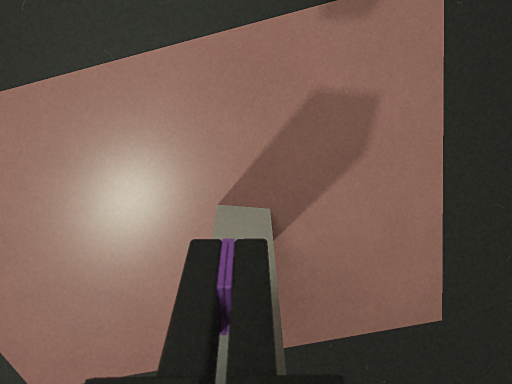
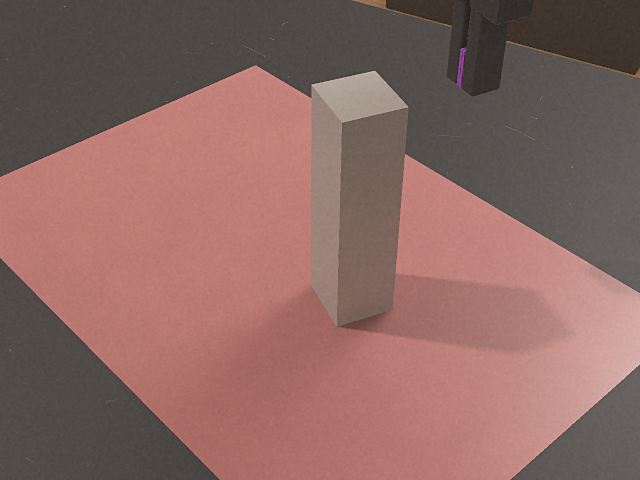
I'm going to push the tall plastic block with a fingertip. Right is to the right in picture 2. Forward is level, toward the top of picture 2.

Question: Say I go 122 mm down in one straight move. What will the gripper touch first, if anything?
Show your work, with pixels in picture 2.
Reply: Path of the gripper's tip: (472, 82) to (448, 273)
Height above the table: 112 mm to -10 mm
After 113 mm, a finger hits the table at (463, 257).
Answer: The table
